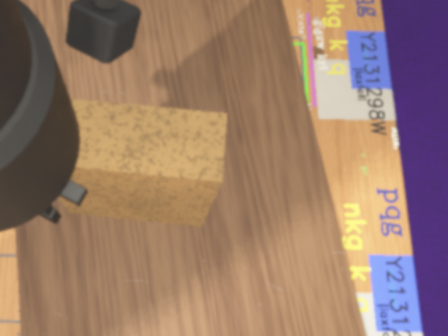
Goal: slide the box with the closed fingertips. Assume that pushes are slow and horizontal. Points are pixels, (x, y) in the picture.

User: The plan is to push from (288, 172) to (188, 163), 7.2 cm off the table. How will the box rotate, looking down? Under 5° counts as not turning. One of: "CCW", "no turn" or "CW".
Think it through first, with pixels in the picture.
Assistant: In the picture, it goes mostly left.
The center of mass is at (135, 171). Projected to the push's height, it's at (134, 158).
The push's line passes through the center of mass.
Pushing left, through the center of mass, slides it with almost no turn.
Answer: no turn
